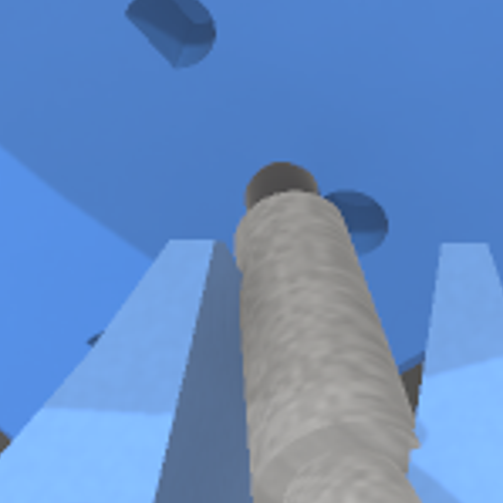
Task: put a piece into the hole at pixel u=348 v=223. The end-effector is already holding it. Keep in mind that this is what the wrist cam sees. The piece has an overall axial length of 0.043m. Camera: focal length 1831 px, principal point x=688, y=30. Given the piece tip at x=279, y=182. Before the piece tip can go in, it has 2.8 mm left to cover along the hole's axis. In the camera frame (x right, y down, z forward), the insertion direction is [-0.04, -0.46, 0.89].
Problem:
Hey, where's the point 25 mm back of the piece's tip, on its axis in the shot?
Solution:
x=334, y=446
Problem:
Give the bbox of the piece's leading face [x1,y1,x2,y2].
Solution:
[253, 161, 304, 203]
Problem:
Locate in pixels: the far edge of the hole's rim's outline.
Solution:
x=340, y=255
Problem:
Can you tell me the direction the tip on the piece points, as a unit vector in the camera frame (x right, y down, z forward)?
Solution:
[-0.30, -0.47, 0.83]
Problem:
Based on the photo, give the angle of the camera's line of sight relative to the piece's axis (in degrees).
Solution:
33°
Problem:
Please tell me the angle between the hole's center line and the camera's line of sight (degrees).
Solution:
34°
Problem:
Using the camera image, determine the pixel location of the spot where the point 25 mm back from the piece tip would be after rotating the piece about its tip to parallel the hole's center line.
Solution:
x=199, y=448
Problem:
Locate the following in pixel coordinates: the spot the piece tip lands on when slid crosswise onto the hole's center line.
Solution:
x=343, y=248
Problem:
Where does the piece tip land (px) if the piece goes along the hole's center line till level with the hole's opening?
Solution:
x=286, y=159
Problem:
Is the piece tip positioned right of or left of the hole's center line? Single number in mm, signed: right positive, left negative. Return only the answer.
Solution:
-4.9
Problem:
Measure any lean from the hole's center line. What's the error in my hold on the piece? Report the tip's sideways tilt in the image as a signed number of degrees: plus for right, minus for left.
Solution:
-15°
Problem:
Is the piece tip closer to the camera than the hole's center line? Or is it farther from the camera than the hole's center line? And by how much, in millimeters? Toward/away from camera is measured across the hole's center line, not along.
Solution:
closer, 3.7 mm
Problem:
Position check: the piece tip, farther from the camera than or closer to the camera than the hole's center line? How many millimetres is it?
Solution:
closer, 3.7 mm
